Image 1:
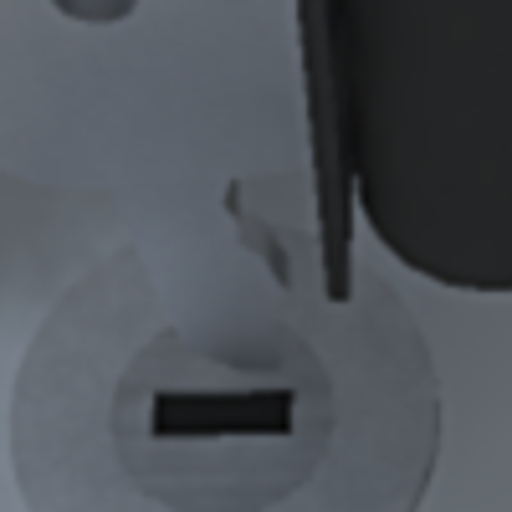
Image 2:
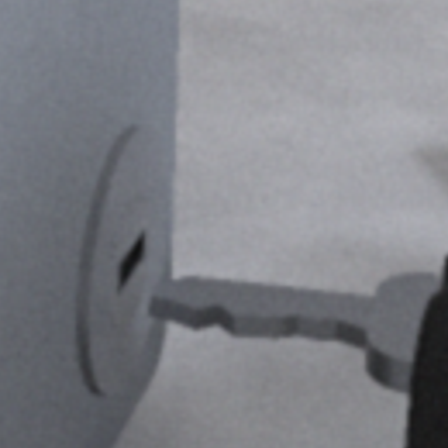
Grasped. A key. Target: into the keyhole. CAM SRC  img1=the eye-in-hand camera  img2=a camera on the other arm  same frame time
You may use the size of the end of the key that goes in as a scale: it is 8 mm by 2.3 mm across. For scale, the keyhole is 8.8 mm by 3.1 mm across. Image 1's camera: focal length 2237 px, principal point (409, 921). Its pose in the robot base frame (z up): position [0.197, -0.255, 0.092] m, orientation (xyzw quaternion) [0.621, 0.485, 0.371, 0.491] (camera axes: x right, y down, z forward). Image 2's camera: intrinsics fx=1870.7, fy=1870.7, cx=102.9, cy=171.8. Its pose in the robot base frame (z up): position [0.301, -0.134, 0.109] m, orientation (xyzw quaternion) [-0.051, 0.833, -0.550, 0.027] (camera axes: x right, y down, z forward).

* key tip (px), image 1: (263, 353)
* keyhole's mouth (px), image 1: (222, 413)
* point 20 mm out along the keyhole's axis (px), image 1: (167, 239)
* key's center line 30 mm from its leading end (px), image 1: (130, 47)
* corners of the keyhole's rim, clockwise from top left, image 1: (153, 392), (293, 390), (292, 435), (151, 437)
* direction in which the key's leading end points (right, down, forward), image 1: [0.15, 0.24, 0.96]
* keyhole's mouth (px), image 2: (130, 261)
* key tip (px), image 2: (151, 300)
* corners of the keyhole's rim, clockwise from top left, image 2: (143, 229), (143, 256), (117, 294), (117, 265)
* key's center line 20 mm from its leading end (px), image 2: (358, 324)
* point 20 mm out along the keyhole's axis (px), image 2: (332, 291)
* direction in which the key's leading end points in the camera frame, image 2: [-0.97, -0.10, 0.20]
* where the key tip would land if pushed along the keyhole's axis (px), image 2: (121, 295)
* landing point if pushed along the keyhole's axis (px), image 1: (269, 377)
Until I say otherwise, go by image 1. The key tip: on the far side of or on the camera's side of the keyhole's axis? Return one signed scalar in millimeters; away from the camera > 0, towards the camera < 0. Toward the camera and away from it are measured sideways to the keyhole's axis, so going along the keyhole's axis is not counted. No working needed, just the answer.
1.5
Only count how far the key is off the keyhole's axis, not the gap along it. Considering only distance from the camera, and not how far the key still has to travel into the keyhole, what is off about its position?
It is too far from the camera
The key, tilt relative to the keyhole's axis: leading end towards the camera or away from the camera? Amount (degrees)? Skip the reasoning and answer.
towards, 1.4 deg
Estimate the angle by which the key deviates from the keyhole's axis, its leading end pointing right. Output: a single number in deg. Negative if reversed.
4.6
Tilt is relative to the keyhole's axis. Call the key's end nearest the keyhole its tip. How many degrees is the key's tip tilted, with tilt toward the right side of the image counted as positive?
4.6°
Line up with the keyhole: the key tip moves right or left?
left
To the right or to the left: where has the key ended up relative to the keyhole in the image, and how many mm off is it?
To the right, 3.4 mm
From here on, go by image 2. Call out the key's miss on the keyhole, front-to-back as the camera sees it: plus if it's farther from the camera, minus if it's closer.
-1.4 mm
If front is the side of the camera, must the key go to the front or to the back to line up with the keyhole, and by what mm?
To the back, 1.4 mm.
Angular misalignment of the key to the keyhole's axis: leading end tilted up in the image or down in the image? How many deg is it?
down, 2.1 deg
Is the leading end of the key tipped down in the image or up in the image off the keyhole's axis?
down
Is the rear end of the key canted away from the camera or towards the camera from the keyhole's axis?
away
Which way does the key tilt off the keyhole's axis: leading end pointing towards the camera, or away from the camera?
towards
